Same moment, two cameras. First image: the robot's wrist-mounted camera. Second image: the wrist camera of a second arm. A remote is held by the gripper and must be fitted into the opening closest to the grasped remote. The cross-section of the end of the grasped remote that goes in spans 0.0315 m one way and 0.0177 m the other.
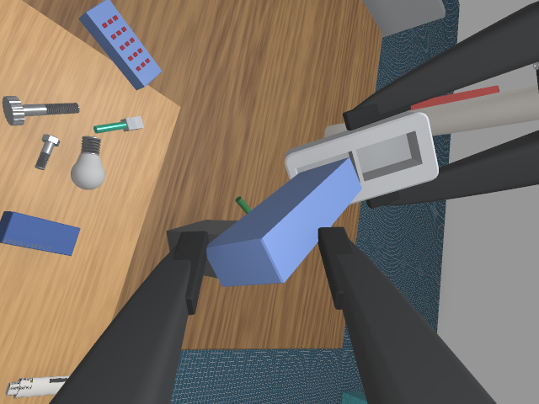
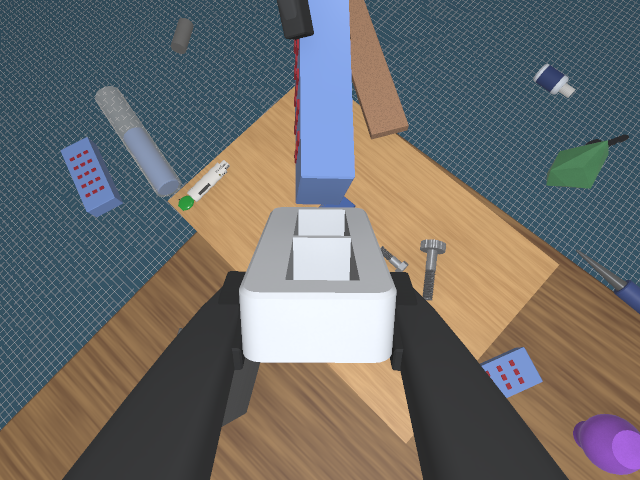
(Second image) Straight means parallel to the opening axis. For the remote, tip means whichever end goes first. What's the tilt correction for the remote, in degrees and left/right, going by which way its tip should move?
2° left
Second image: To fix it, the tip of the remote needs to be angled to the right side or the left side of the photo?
It needs to be angled to the left side.
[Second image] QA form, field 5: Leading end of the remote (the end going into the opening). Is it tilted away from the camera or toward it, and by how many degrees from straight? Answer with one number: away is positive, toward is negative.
-31°
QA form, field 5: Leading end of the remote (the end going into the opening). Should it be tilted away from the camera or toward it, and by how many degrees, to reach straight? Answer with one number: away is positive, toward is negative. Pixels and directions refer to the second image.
31°
